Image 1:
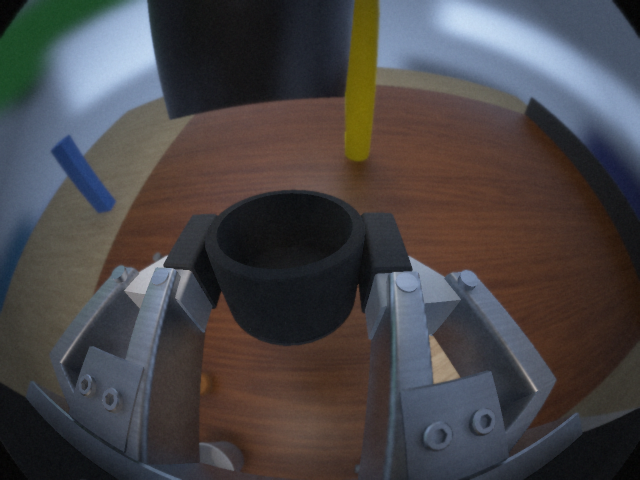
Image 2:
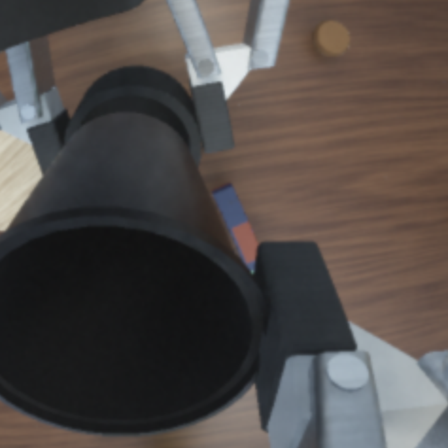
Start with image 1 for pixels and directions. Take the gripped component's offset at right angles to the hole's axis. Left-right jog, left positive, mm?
-3.4 mm
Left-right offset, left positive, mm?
3.4 mm
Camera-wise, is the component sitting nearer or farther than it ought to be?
nearer
